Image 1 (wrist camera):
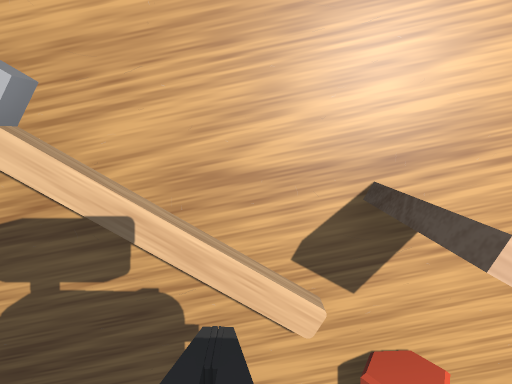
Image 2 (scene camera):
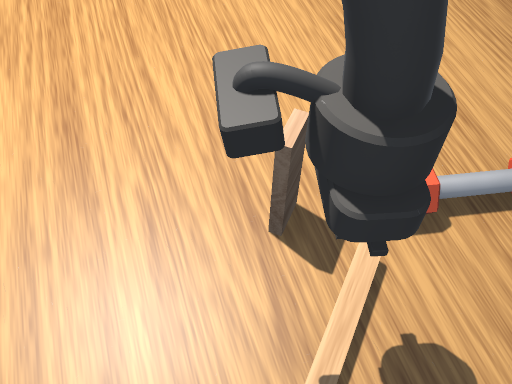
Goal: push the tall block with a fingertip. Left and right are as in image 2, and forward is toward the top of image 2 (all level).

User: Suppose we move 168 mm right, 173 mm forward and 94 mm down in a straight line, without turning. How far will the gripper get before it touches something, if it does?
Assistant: All the way
